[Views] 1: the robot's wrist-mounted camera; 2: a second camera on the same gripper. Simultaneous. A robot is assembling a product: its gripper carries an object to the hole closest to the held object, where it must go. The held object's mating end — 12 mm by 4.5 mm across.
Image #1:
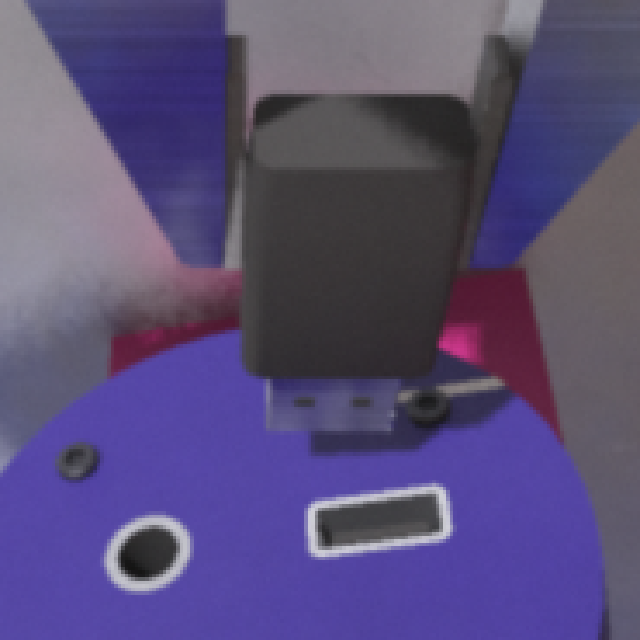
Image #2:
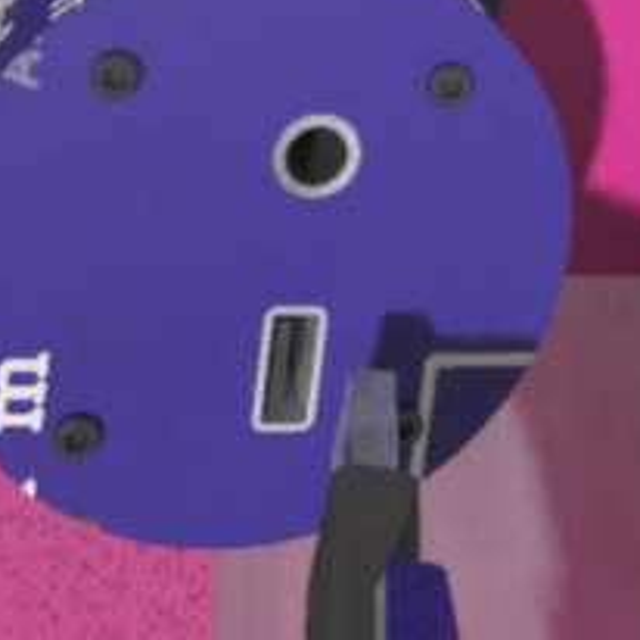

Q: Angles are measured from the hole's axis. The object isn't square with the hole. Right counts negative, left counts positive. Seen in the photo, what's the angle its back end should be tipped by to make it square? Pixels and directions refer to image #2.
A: -14.3°
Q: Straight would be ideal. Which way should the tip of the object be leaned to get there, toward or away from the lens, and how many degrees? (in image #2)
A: Away from the lens, 9.4°
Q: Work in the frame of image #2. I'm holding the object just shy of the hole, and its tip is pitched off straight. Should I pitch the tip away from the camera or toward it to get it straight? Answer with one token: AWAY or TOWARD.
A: AWAY
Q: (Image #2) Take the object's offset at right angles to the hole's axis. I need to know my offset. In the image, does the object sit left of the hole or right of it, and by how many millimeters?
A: Right of it, 6 mm
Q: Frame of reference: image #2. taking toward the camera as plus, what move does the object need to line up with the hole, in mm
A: -1 mm
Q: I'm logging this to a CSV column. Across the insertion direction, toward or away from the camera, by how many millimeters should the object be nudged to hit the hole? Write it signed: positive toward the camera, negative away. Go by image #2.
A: -1
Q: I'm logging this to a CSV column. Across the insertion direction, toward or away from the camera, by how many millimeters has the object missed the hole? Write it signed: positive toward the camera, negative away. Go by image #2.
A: 1
